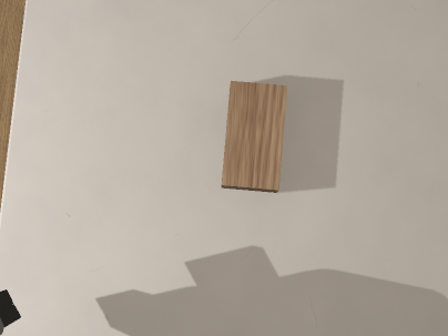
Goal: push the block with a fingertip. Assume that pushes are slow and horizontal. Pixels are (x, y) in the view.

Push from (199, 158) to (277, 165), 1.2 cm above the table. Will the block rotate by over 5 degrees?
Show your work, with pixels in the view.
In the view, it goes mostly right.
The center of mass is at (253, 137).
The push's line passes below the center of mass.
Pushing right, below the center of mass, turns it counterclockwise.
Answer: Yes
